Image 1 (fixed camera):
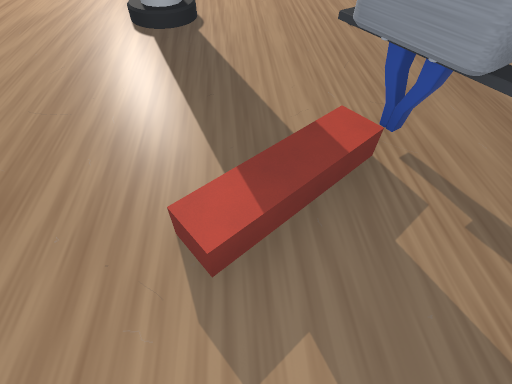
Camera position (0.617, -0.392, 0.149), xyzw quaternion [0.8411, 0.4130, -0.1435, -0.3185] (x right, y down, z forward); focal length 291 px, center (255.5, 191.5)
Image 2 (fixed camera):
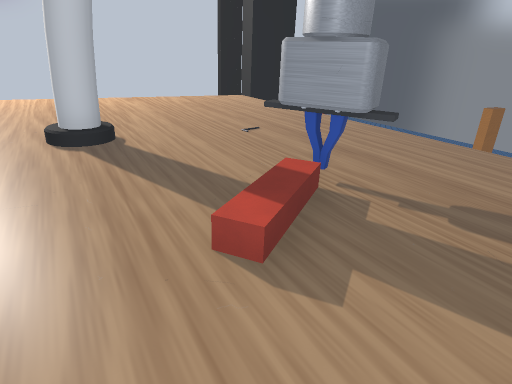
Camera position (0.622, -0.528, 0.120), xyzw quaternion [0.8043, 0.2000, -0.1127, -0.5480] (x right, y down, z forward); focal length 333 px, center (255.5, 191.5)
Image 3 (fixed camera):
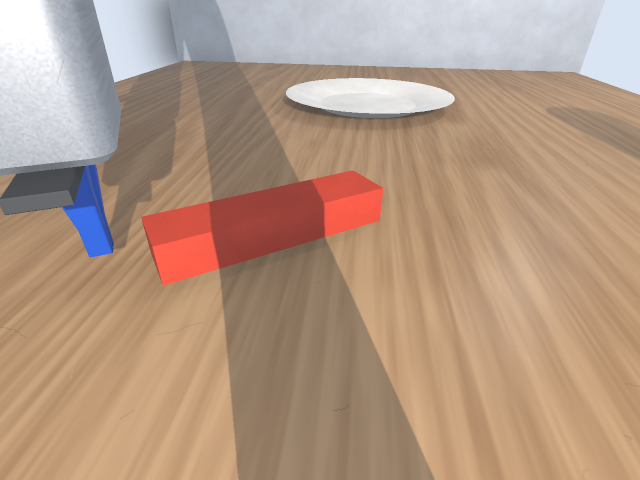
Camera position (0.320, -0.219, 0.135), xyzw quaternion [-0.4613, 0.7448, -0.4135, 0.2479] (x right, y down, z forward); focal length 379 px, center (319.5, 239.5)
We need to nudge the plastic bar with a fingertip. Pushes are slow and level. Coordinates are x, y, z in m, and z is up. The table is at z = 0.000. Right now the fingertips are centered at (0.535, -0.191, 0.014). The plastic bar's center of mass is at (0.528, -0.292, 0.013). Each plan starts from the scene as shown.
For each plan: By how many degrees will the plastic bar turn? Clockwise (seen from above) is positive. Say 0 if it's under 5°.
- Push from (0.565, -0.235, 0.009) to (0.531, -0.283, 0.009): -15
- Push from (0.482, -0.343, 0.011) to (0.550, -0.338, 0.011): -30
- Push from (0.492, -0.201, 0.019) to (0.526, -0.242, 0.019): 11
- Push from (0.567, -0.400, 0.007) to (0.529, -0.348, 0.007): 9
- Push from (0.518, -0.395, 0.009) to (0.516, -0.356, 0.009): 0
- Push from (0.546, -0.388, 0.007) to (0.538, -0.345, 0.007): 0
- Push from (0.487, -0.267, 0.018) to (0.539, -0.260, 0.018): 28
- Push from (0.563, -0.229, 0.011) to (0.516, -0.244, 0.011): -23
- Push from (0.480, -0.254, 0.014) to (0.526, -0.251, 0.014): 18
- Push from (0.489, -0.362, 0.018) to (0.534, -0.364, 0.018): -16
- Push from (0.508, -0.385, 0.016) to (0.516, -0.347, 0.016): 0
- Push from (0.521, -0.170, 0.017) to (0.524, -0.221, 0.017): 0
